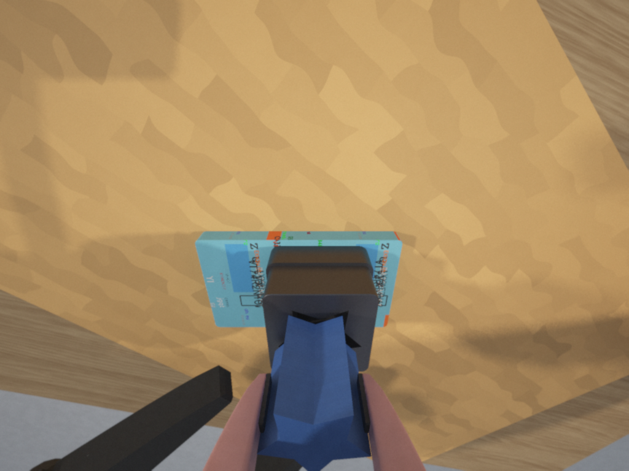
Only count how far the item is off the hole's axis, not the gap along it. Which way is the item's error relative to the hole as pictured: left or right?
Left
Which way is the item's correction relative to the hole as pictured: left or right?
Right
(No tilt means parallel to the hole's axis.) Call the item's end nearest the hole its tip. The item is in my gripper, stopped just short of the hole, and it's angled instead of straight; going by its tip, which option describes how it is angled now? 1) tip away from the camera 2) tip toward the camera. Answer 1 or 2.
1
